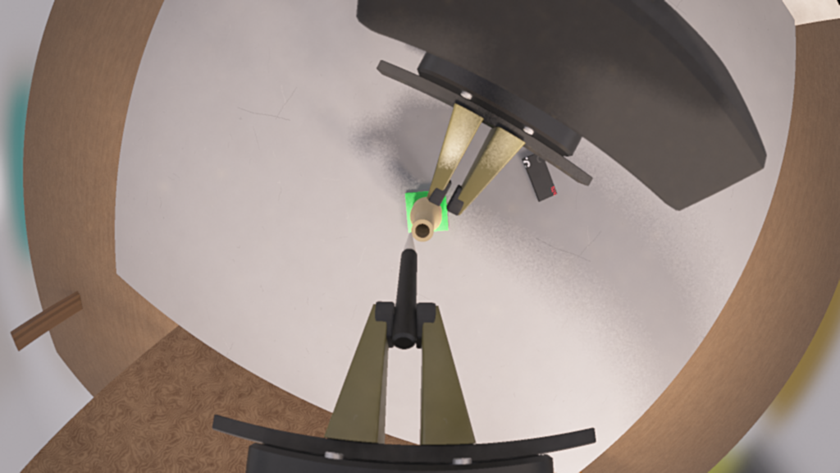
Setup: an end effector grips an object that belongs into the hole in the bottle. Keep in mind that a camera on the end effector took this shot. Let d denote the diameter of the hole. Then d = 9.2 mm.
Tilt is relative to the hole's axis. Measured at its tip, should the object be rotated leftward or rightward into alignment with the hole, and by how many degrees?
Rightward, 3.8°
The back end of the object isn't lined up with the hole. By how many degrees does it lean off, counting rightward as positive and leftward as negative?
+3.8°
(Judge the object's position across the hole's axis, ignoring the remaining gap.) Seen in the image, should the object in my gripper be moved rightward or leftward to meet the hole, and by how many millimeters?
Rightward, 6.0 mm
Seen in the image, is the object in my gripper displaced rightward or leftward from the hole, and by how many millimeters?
Leftward, 6.0 mm
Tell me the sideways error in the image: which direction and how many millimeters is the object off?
Left, 6.0 mm
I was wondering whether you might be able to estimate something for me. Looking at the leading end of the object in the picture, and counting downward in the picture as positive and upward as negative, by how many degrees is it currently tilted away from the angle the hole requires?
-10.5°
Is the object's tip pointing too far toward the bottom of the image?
No
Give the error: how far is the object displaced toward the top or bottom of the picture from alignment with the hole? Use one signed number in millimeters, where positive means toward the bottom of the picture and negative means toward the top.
-1.6 mm
